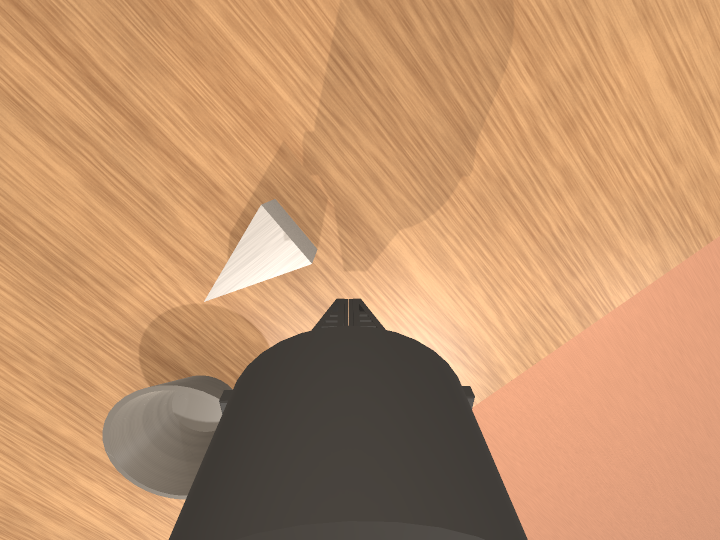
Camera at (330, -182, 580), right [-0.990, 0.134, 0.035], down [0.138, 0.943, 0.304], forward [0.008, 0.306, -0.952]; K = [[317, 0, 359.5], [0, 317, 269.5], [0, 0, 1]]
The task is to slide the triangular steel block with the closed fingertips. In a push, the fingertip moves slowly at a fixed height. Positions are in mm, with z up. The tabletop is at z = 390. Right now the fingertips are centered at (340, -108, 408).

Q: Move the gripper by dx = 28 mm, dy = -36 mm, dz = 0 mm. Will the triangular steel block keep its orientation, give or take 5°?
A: No.

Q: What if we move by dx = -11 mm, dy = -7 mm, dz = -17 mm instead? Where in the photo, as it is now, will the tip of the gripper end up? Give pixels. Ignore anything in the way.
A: (364, 280)
